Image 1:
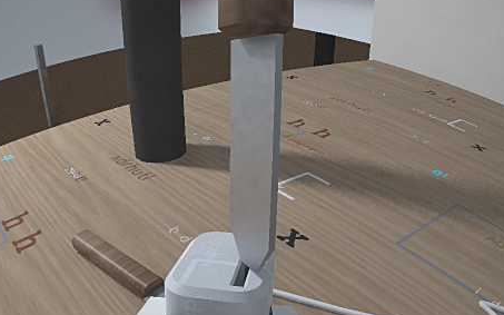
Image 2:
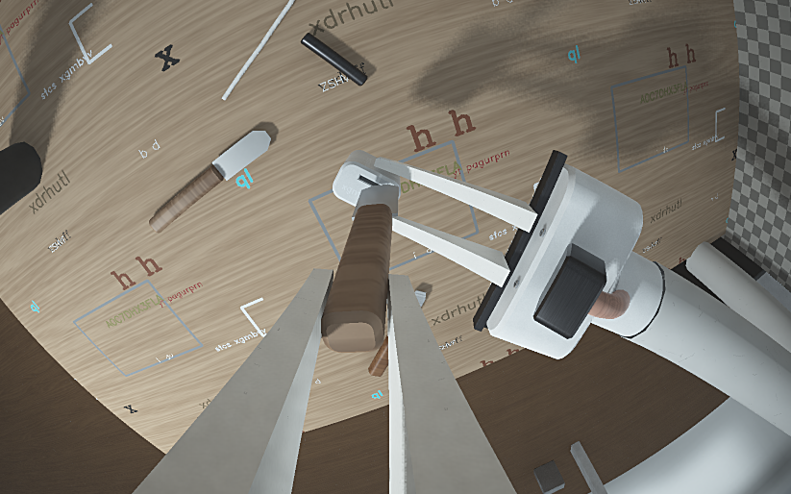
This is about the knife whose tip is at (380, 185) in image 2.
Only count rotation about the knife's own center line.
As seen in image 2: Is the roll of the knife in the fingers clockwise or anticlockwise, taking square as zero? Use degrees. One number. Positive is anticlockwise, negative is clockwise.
11
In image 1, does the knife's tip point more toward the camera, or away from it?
away
